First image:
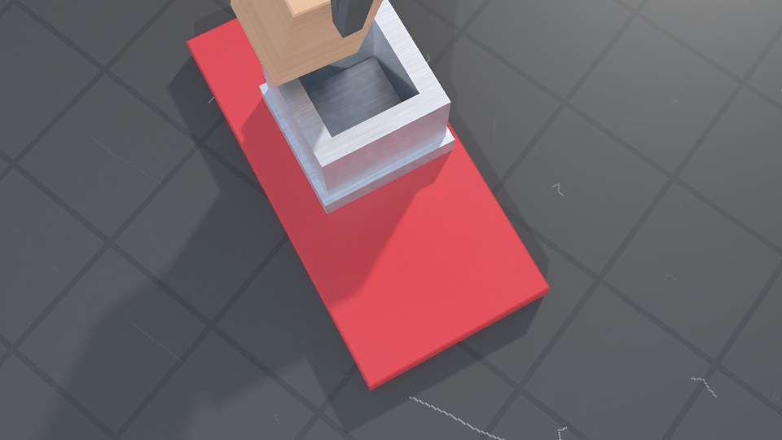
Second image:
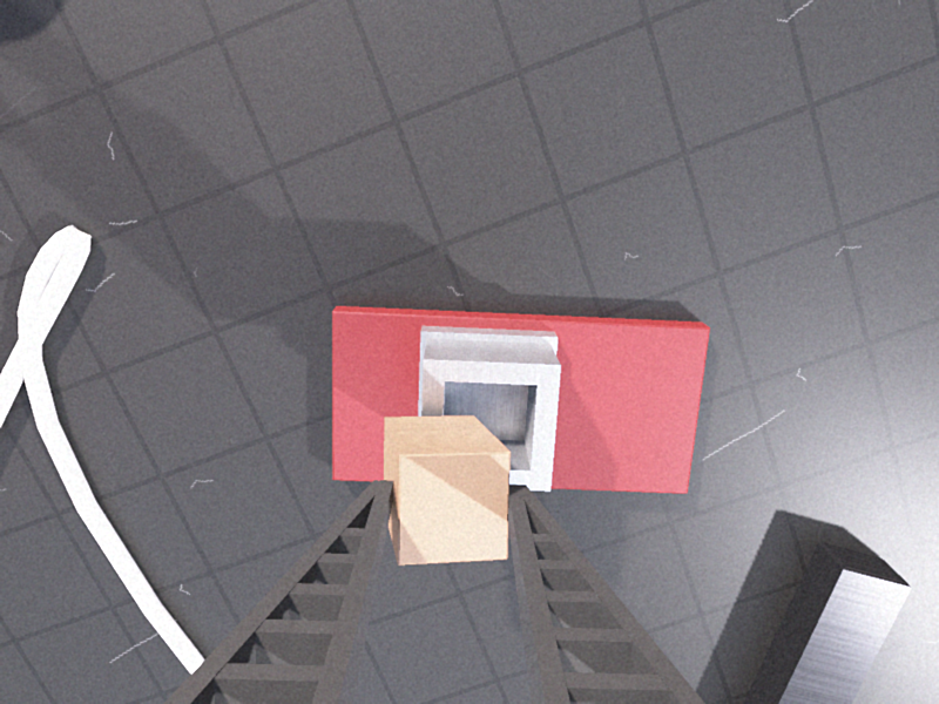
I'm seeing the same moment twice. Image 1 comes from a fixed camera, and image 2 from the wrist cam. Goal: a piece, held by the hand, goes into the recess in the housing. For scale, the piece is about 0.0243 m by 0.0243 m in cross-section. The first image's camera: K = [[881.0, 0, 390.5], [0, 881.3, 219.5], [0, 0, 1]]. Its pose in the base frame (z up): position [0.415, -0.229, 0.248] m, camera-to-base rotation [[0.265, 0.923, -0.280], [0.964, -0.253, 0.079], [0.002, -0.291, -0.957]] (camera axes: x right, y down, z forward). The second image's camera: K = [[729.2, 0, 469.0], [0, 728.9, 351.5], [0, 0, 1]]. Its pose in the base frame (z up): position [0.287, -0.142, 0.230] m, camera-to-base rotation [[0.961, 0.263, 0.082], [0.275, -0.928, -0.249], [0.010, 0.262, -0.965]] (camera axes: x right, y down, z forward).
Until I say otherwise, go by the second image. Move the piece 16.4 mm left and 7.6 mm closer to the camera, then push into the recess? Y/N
No. That move goes the wrong way. Swing the piece's rear end 10° left and 9° farther from the camera, pivoting on its leading end. Shift the piece 16.4 mm right and 7.6 mm closer to the camera. Then push it straight in.
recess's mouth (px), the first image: (352, 75)
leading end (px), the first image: (294, 29)
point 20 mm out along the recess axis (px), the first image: (349, 37)
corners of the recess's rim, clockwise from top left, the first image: (286, 57), (372, 16), (419, 93), (331, 137)
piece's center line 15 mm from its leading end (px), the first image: (302, 3)
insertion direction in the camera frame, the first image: [0.00, 0.29, 0.96]
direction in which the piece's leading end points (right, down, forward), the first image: [-0.23, 0.21, 0.95]
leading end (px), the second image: (428, 460)
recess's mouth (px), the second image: (488, 426)
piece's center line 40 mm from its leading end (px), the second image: (453, 506)
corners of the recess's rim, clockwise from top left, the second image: (444, 381), (537, 385), (531, 471), (440, 467)
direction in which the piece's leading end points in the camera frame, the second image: [-0.19, -0.11, 0.98]
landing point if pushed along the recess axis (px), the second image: (429, 451)
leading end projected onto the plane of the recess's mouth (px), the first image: (296, 40)
